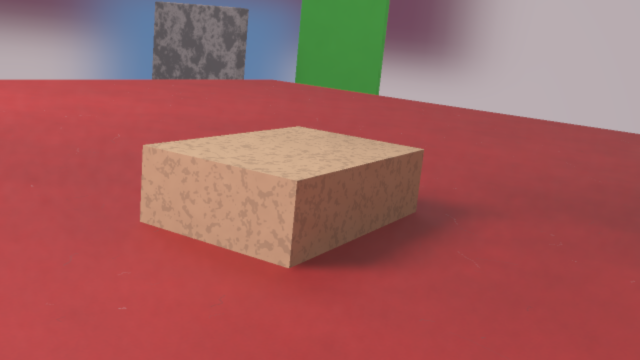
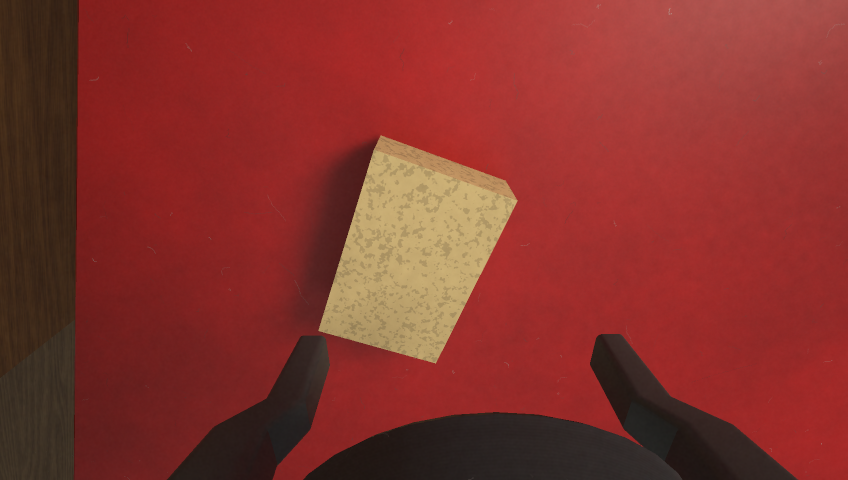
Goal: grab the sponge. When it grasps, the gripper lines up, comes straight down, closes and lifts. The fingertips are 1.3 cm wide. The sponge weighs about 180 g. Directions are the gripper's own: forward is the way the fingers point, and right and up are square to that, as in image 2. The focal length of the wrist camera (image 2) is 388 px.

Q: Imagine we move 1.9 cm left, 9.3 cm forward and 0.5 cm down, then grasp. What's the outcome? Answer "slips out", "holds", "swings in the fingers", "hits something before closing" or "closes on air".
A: hits something before closing
